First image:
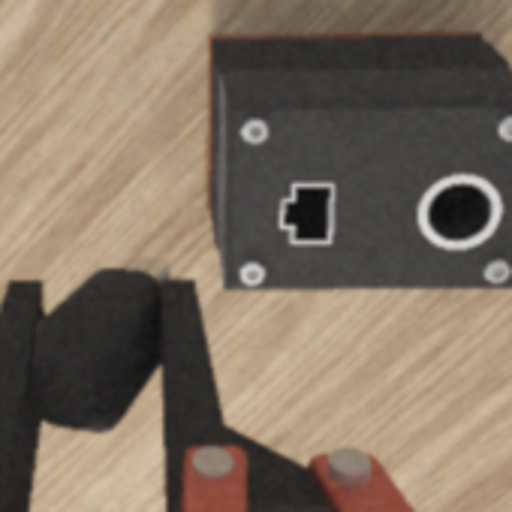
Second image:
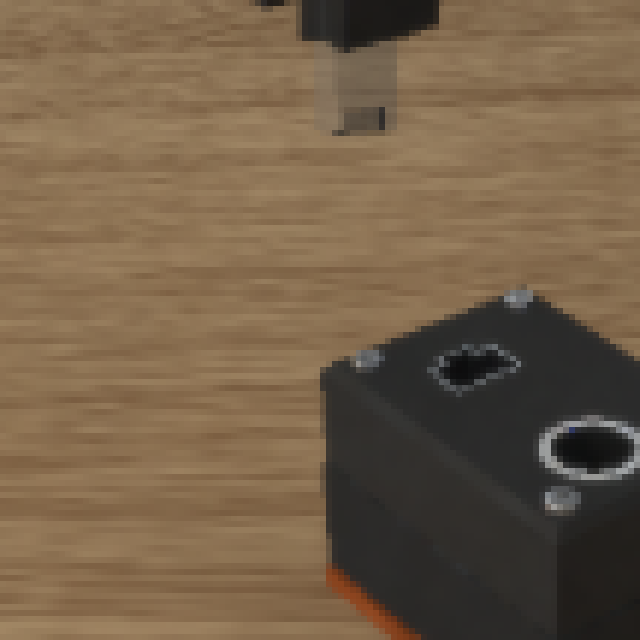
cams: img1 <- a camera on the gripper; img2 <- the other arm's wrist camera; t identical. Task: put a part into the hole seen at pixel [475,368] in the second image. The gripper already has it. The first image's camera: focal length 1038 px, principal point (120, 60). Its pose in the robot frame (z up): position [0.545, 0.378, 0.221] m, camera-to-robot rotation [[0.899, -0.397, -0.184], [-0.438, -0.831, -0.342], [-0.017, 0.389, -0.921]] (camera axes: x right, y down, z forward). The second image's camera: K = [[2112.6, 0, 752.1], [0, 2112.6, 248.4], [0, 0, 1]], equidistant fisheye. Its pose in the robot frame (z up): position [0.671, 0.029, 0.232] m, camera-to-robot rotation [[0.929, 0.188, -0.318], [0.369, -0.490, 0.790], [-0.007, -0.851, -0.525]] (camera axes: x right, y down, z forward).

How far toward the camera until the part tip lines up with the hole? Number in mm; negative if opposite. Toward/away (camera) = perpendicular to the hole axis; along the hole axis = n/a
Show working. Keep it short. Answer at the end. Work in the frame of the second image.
The second image: tip at (355, 132), hole at (475, 368)
The first image: tip at (151, 290), hole at (312, 214)
Let g be the gap along the axis, d the offset away from the second image's camera, and s the offset to the right in the second image
s ≈ -18.0 mm
In the second image it looks 38.5 mm out along the axis: 0.85 g + 0.53 d + 0.02 s = 38.5
In the first image it looks 4.2 mm out along the axis: 0.47 g - 0.71 d - 0.52 s = 4.2
Solving: g = 29.2 mm, d = 26.6 mm
Answer: +26.6
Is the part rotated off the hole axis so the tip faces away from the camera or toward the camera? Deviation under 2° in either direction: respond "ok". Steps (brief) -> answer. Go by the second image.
If it were straight, the part would be seen about 65° from end-on
It's seen about 85° from end-on
Its rear end leans 85 - 65 = 20° away from the camera, so its tip points toward the camera
Answer: Toward
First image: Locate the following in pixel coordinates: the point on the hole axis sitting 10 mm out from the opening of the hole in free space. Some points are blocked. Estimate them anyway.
(320, 238)
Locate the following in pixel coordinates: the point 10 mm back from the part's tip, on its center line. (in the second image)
(354, 70)
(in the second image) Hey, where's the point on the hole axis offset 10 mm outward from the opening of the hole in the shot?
(474, 313)
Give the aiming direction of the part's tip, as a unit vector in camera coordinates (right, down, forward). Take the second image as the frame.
[-0.01, 0.99, 0.14]
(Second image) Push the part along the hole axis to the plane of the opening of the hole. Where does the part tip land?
(362, 288)
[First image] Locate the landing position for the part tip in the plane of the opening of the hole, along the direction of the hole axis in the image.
(150, 213)
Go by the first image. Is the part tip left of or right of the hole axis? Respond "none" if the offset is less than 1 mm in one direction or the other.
Left
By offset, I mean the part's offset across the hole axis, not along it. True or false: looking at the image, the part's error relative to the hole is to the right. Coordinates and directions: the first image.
False
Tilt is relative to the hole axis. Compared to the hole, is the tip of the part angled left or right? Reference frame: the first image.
Right.
